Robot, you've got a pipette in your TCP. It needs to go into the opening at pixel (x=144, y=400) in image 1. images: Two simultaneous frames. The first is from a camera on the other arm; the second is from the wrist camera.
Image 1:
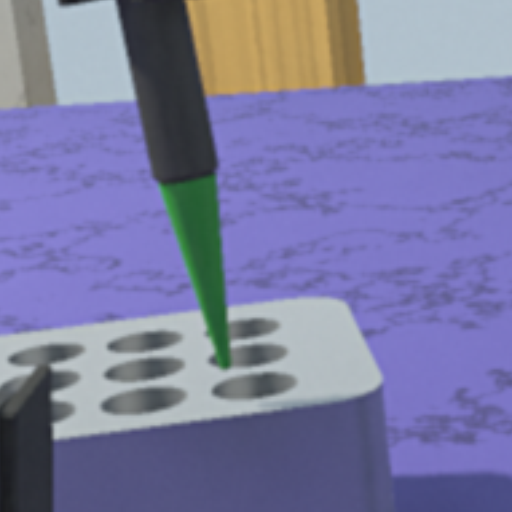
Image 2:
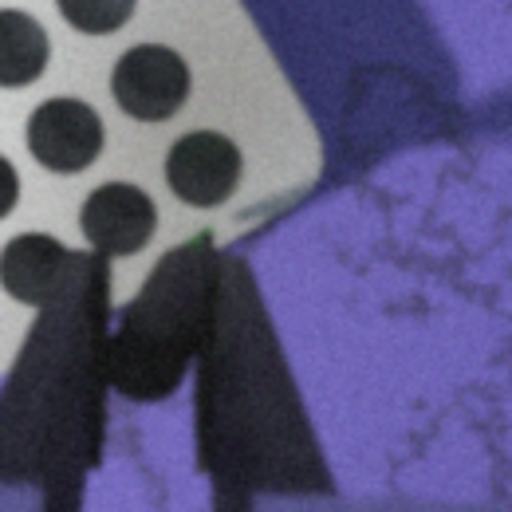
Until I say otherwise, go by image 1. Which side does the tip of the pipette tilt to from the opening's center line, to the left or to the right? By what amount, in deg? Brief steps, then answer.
Tip at [226, 368]
50 mm back along its center line: [155, 25]
If it were straight, that would be at [182, 22]
The difference has a component of 26.6 px to the left
At about 7.22 px/mm, that's 26.6 / 7.22 = 3.7 mm
Its tail end leans asin(3.7 / 50) = 4° that way, so its tip points to the right
Final answer: Right, 4°
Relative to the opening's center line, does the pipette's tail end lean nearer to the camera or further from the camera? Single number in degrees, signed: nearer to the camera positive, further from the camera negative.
-4
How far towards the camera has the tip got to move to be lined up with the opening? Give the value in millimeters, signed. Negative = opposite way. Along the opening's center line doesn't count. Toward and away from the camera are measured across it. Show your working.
Image 1: tip at [226, 368], opening at [144, 400]
Image 2: tip at [208, 230], opening at [118, 219]
Let g be the gap along the axis, d the offset away from image 1's camera, and s the offset to the right in image 1
s ≈ 12.7 mm
In image 1 it looks 2.9 mm out along the axis: 0.96 g + 0.29 d - 0.01 s = 2.9
In image 2 it looks 14.6 mm across the axis (right is positive): -0.79 d + 0.61 s = 14.6
Solving: g = 5.8 mm, d = -8.7 mm
Final answer: -8.7
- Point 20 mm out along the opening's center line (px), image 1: [125, 272]
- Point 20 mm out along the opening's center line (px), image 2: [107, 250]
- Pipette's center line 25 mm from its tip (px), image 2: [189, 269]
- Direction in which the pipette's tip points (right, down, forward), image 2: [0.15, -0.20, 0.97]
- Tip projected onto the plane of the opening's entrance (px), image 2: [209, 222]
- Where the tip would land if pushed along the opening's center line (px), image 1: [231, 405]
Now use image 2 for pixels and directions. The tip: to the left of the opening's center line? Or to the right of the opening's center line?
Right
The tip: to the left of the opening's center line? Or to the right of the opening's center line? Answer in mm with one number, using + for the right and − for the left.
+15.4
